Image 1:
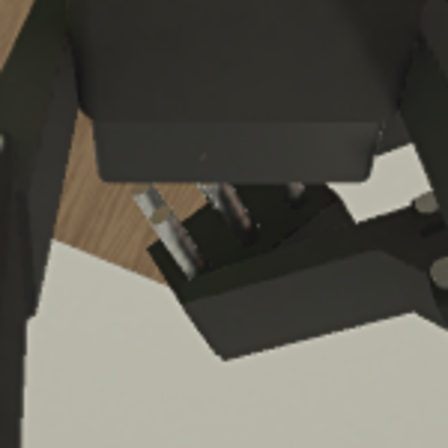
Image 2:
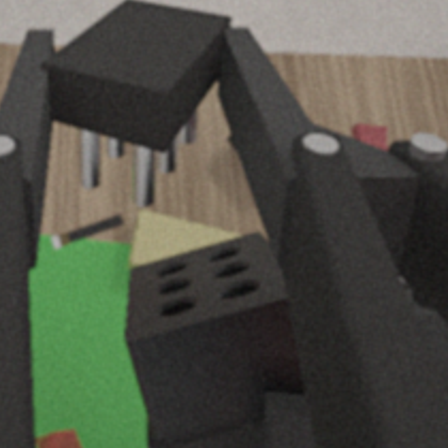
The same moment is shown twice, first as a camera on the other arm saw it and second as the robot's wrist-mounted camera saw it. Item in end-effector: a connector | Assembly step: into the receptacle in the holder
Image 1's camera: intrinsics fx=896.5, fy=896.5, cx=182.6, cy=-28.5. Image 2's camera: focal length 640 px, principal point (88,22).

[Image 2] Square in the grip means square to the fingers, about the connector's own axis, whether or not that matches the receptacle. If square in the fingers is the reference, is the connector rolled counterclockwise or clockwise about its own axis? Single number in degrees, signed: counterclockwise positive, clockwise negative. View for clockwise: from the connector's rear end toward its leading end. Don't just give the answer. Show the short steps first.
Across its leading end, its midline runs from (109,149) to (173,168)
Square in the fingers, that would run from (105,159) to (176,158)
So it's rolled about 28° clockwise
Final answer: -28

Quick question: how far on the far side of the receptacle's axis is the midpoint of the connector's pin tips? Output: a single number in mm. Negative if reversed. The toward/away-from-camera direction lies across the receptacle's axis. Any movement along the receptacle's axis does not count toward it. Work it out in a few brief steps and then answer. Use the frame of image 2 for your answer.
Image 2: leading end at (140,159), receptacle at (202,277)
Image 1: leading end at (200,164), receptacle at (230,102)
Let g be the gap along the axis, d the offset away from image 2's camera, and s the offset to the right in image 2
s ≈ -4.9 mm
In image 2 it looks 26.1 mm out along the axis: 0.96 g + 0.3 d + 0.01 s = 26.1
In image 1 it looks -5.3 mm across the axis (right is positive): -1.0 d + 0.06 s = -5.3
Solving: g = 25.7 mm, d = 5.0 mm
Final answer: 5.0

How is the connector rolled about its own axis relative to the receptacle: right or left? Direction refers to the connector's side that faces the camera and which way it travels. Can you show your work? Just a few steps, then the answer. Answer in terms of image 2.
Across its leading end, its midline runs from (109,149) to (173,168)
Matched to the receptacle, that would run from (105,159) to (176,158)
So it's rolled about 28° left
Final answer: left

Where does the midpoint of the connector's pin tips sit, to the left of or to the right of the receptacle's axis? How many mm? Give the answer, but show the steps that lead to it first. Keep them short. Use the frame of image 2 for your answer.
Leading end at (140,159), receptacle at (202,277)
Gap along the axis ≈ 25.8 mm
Pushed straight in, it lands at (177,277)
Its miss has a component of 23.6 px left
Scale that way ≈ 4.79 px/mm
Offset = 23.6 / 4.79 = 4.9 mm
Final answer: 4.9 mm left

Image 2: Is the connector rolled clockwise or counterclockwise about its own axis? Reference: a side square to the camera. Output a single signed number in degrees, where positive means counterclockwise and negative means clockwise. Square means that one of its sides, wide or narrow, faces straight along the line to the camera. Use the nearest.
-24

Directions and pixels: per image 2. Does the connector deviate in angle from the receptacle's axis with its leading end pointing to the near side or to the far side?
far side

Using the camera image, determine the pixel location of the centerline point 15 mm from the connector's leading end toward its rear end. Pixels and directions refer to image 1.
(234,217)

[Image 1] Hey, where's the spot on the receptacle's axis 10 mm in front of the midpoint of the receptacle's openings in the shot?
(228,137)

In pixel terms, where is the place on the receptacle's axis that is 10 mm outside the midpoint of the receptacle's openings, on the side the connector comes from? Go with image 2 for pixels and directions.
(187,229)

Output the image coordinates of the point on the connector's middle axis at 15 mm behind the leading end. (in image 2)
(142,99)

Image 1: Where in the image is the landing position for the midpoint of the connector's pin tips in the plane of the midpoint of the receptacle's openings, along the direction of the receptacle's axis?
(202,80)

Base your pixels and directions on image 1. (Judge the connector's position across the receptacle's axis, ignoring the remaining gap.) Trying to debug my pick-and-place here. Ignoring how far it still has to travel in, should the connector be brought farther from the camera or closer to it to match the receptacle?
Closer

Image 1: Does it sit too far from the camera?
Yes.
